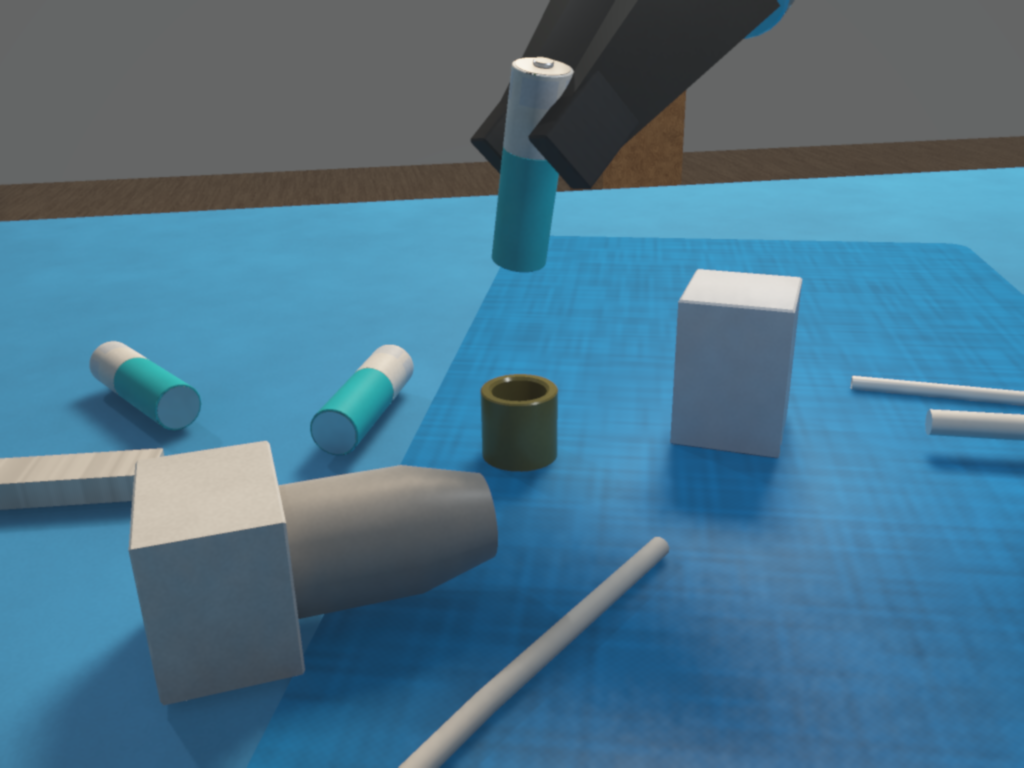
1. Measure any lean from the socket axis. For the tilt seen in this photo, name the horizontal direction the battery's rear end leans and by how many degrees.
Right, 7°
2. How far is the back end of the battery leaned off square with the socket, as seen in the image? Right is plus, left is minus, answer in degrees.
7°
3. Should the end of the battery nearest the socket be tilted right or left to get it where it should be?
right
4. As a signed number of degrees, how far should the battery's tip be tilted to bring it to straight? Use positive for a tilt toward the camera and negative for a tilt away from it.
+10°
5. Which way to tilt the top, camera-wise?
Away from the camera.
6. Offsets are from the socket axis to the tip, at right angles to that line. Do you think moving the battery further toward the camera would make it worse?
No
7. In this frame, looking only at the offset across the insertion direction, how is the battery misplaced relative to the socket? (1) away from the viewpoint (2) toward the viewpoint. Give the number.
1
